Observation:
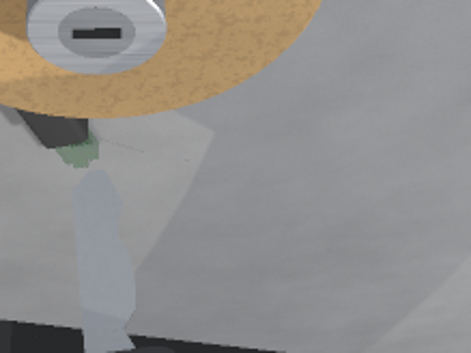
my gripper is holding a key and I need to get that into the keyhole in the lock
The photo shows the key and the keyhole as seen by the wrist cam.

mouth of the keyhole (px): (96, 33)
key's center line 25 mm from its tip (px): (112, 332)
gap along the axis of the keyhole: 30 mm
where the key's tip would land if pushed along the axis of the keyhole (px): (96, 33)
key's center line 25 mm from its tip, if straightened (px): (96, 326)

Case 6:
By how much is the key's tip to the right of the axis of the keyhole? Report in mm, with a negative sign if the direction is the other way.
0

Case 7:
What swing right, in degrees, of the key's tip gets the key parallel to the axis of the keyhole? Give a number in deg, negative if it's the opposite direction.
5

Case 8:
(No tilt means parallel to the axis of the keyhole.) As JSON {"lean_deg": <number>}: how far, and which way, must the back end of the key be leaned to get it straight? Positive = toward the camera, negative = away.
{"lean_deg": 10}
